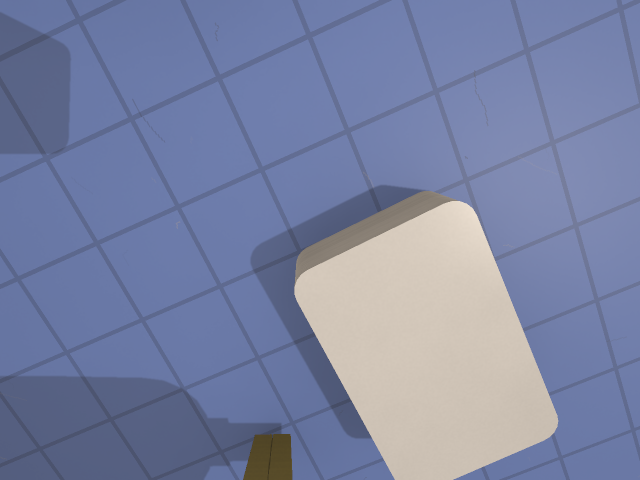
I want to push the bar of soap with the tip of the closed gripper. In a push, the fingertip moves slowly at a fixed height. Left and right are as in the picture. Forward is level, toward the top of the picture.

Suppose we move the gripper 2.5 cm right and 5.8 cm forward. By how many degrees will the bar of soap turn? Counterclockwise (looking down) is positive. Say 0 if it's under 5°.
-26

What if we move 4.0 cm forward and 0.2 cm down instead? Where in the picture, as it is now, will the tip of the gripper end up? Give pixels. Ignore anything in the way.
(270, 342)
